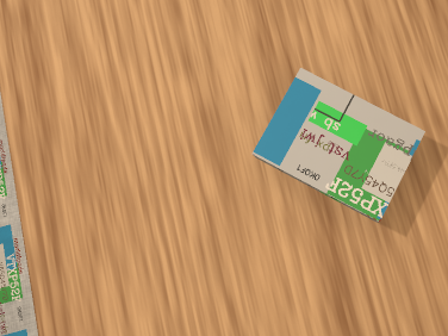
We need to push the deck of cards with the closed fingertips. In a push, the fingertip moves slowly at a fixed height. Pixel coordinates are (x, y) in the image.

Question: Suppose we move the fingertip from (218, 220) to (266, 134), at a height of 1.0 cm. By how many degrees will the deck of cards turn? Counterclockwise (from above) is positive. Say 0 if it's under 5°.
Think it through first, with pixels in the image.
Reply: In the image, it goes mostly up.
The center of mass is at (338, 144).
The push's line passes left of the center of mass.
Pushing up, left of the center of mass, turns it clockwise.
Answer: -25
